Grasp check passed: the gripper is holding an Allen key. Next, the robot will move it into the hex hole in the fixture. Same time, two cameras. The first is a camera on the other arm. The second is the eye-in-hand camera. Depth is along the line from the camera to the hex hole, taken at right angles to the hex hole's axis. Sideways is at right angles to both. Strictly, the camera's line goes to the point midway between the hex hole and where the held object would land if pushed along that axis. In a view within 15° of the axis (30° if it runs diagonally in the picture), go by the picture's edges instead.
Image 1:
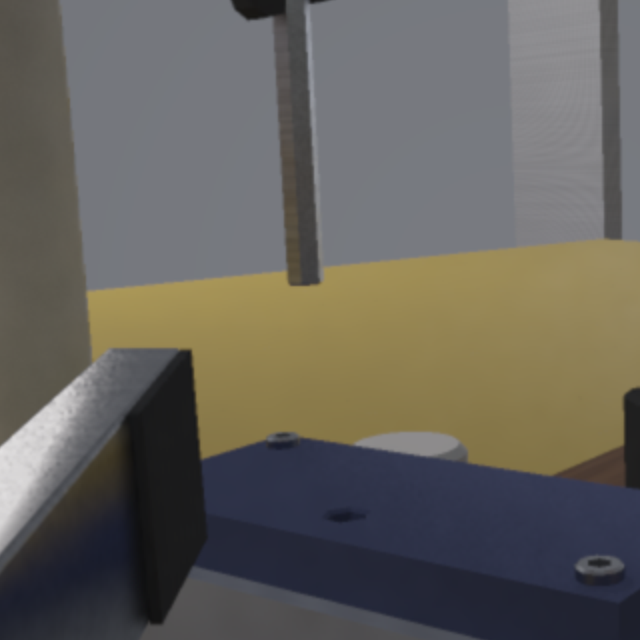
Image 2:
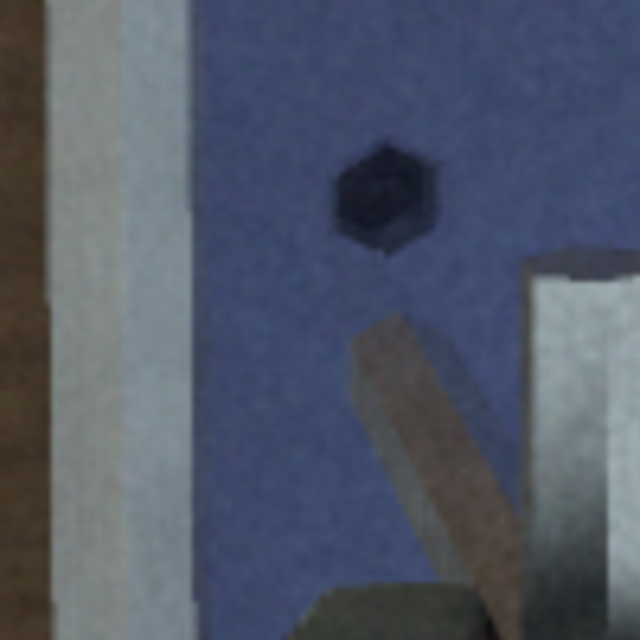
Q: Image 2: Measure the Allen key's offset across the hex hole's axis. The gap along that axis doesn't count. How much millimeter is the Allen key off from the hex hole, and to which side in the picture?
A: 3.2 mm to the left
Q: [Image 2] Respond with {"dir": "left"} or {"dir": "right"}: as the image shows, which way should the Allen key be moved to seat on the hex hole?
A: {"dir": "right"}
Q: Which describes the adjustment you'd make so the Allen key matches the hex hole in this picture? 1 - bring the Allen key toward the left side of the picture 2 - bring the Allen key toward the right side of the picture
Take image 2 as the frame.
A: 2
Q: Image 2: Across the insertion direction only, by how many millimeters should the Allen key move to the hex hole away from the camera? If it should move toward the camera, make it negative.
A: +2.8 mm
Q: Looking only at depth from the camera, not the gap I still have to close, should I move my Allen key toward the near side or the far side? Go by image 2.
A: Toward the far side.
